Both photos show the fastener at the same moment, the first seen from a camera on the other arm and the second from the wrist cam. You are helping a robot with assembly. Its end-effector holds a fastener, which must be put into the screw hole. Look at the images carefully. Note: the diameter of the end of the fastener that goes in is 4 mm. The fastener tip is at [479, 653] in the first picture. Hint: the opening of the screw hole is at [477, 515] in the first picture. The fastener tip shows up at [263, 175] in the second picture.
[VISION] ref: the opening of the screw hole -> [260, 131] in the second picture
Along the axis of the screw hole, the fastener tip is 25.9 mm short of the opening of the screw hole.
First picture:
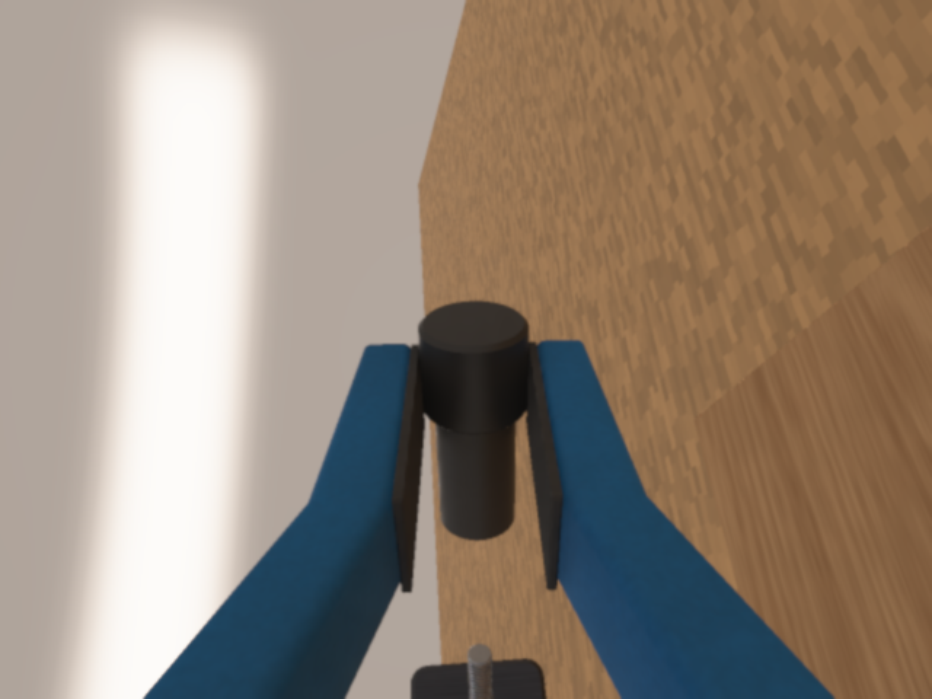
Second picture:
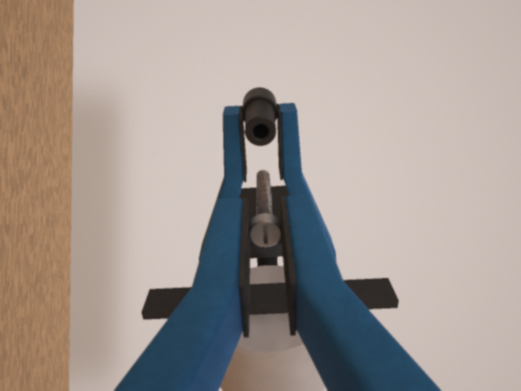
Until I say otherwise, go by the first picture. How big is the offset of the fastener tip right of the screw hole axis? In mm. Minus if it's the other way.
-0.2
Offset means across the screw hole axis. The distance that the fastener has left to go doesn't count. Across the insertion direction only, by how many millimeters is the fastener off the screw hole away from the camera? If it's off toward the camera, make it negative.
-3.1 mm
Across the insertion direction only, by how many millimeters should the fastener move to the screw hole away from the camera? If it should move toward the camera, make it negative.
+3.1 mm
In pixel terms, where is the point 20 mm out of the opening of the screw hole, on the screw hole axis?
[479, 611]
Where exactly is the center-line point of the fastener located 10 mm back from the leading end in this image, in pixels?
[480, 693]
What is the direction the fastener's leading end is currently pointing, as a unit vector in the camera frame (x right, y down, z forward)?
[-0.02, -0.88, -0.48]
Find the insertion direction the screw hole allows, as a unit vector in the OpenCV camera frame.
[-0.02, -0.88, -0.48]
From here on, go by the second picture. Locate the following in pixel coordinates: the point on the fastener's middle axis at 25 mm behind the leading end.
[265, 225]
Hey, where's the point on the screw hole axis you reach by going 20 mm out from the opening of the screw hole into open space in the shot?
[261, 156]
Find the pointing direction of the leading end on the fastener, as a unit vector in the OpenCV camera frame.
[-0.02, -0.51, 0.86]
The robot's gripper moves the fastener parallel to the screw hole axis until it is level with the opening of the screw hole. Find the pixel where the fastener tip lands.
[261, 140]
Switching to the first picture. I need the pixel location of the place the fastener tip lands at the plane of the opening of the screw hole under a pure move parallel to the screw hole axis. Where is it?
[476, 531]
